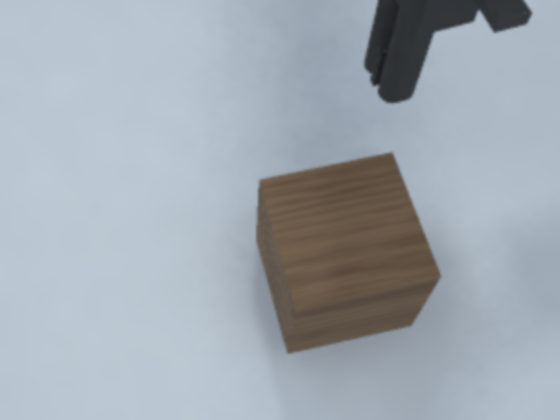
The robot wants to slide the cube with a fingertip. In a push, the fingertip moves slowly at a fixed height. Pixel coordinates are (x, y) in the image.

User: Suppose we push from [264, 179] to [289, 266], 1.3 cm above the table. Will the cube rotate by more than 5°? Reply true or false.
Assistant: true
